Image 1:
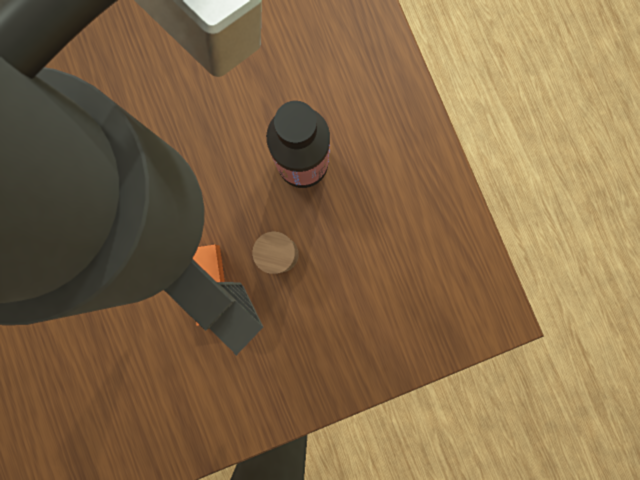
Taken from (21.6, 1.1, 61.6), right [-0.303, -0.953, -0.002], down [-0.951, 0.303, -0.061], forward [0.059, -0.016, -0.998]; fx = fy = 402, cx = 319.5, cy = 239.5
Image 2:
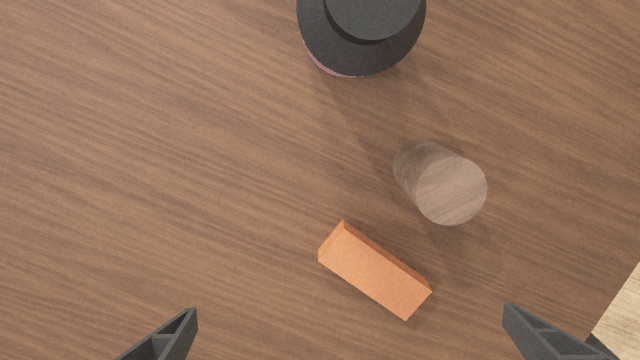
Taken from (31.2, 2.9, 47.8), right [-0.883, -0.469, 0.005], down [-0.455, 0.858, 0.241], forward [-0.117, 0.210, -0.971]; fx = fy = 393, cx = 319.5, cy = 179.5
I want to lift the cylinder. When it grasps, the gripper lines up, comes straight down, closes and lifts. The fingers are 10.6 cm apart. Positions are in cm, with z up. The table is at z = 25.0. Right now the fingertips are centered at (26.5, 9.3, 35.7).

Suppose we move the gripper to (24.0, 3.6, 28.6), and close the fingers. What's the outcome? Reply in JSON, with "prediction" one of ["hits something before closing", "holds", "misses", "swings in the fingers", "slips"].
{"prediction": "holds"}
